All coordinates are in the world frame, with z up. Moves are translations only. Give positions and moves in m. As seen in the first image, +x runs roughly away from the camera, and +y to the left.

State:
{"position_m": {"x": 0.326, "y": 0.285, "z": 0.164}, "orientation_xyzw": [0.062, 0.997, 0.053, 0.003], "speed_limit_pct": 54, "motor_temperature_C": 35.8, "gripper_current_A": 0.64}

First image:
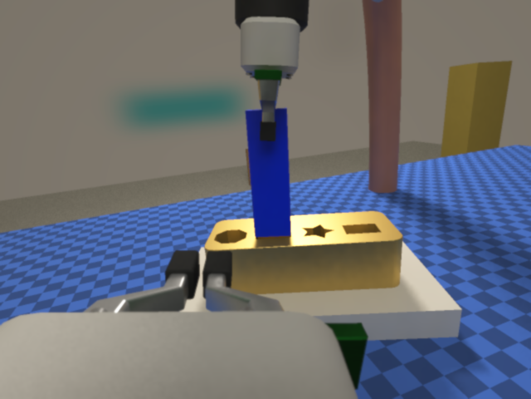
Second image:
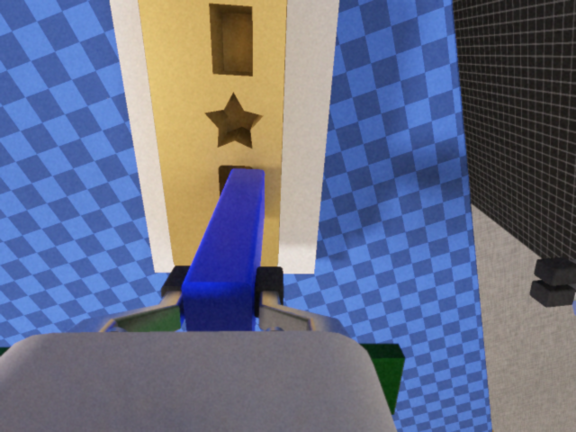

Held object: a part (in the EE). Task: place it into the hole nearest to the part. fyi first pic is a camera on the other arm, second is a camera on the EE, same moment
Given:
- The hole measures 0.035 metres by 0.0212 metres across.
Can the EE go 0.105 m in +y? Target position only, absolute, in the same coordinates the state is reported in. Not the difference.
{"x": 0.326, "y": 0.390, "z": 0.164}
